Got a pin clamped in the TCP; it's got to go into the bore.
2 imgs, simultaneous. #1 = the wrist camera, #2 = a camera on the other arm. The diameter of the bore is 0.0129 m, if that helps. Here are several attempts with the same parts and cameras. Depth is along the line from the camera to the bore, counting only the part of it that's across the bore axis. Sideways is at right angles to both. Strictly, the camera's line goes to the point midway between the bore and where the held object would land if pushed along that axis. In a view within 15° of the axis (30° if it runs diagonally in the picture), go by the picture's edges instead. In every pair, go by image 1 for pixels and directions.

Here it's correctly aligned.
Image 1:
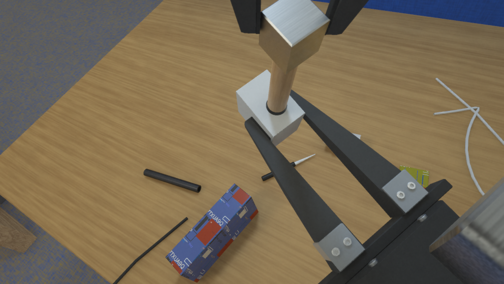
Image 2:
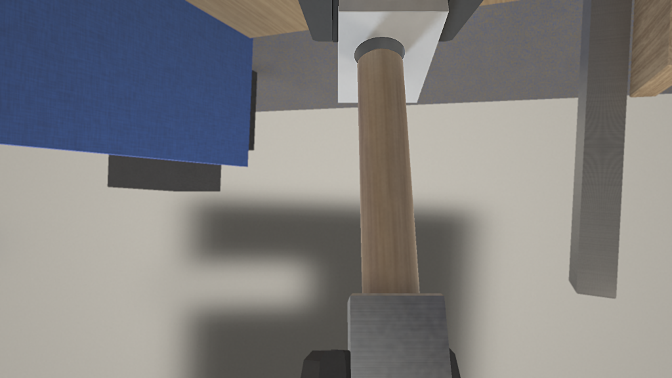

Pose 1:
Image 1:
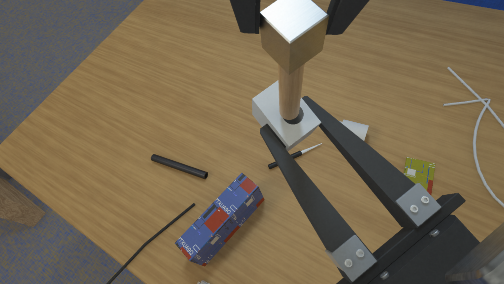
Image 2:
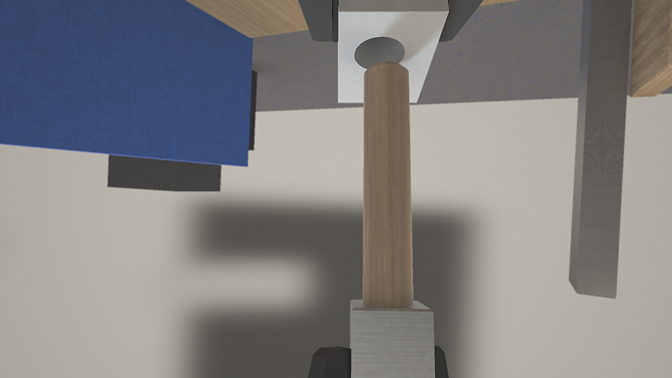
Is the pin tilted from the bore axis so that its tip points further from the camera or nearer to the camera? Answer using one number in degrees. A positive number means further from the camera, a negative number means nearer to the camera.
-6
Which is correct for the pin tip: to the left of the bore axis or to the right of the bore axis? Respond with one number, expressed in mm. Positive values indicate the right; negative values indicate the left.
-3
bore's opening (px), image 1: (292, 114)
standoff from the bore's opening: 3 mm

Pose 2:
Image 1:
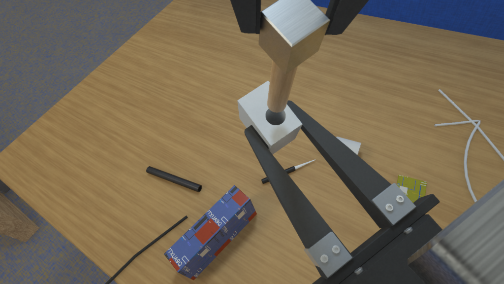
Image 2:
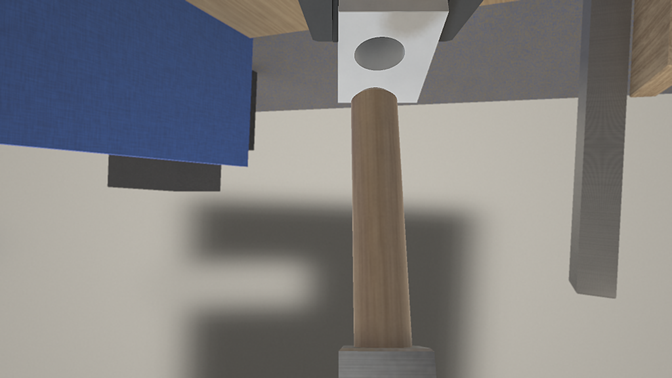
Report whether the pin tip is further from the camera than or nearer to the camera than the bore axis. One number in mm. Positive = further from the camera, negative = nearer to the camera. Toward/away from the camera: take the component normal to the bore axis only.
+3
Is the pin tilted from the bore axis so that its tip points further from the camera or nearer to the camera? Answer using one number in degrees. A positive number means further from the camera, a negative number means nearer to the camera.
0
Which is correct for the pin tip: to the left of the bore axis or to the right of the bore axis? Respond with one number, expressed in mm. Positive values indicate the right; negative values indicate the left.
-1
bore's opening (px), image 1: (275, 115)
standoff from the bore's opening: 11 mm
